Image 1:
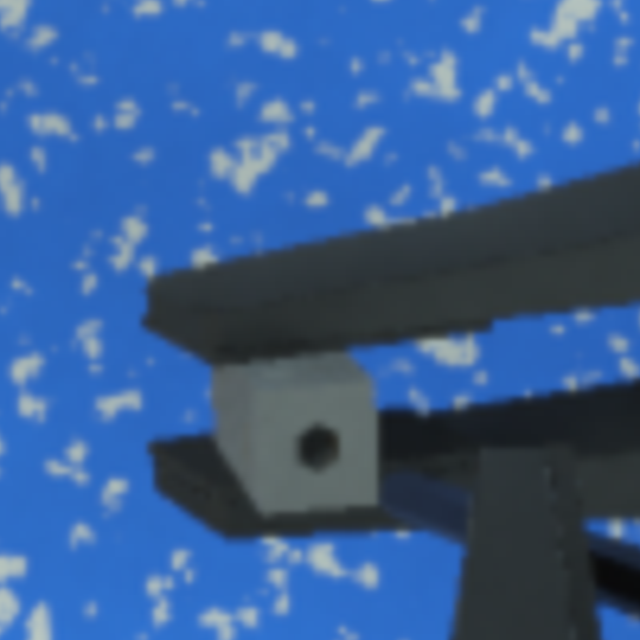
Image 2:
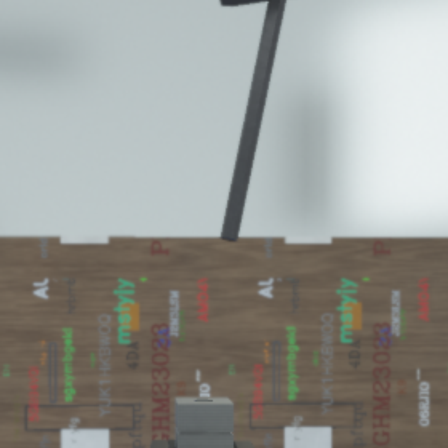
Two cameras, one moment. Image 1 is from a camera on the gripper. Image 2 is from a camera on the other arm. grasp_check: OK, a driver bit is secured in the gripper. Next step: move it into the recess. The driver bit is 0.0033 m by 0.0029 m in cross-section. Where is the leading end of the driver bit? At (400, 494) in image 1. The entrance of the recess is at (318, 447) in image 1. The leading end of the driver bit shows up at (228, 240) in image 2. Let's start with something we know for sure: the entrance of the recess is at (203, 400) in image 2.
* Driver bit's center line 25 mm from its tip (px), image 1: (488, 526)
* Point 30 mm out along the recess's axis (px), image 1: (406, 561)
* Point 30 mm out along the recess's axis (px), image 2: (203, 237)
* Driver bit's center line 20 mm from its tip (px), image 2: (250, 131)
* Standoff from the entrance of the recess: 29 mm
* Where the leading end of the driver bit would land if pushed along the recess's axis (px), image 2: (227, 400)
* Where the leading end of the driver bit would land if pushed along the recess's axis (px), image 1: (314, 391)
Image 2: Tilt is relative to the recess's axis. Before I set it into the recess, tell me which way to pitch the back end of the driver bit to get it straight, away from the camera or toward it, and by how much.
Toward the camera by 2°
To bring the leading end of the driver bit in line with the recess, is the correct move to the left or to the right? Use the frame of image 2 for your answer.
Left
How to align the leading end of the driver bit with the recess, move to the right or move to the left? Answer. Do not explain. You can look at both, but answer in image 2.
Left
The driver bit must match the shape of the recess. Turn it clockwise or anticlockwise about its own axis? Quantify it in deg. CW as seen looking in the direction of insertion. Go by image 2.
Can't tell exactly from this view: somewhere between 7° clockwise and 30° anticlockwise. I'd look again from closer, or from another side.
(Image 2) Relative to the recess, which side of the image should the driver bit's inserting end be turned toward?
Right
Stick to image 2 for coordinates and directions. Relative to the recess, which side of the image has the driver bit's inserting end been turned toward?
Left
